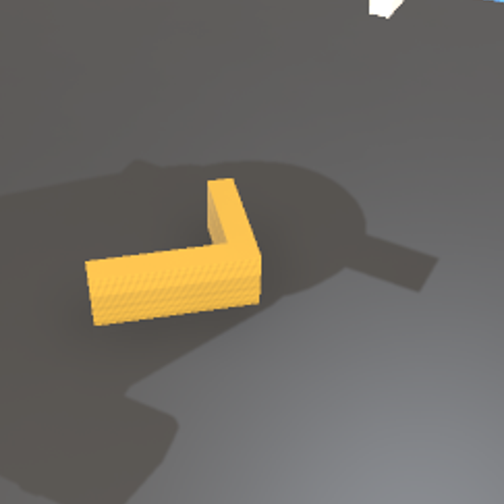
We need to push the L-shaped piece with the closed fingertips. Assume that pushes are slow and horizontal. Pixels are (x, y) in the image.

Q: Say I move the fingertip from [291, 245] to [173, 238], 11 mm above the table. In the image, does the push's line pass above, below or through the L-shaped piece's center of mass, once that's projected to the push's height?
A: Above it

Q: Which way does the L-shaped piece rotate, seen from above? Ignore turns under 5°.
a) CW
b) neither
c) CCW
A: c
